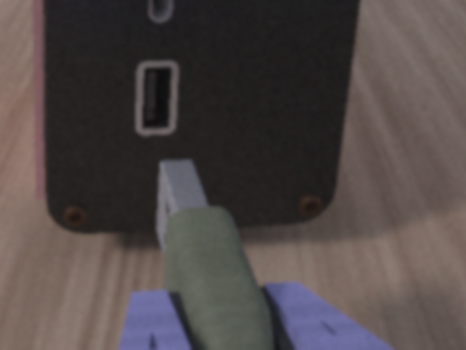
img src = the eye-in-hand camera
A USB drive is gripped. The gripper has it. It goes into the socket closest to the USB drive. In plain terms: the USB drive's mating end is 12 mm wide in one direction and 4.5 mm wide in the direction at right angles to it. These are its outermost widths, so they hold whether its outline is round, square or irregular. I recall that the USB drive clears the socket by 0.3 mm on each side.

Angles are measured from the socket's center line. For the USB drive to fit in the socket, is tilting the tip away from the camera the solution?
Yes
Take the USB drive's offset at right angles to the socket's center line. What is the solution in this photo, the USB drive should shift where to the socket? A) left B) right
B
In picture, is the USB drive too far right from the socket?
No
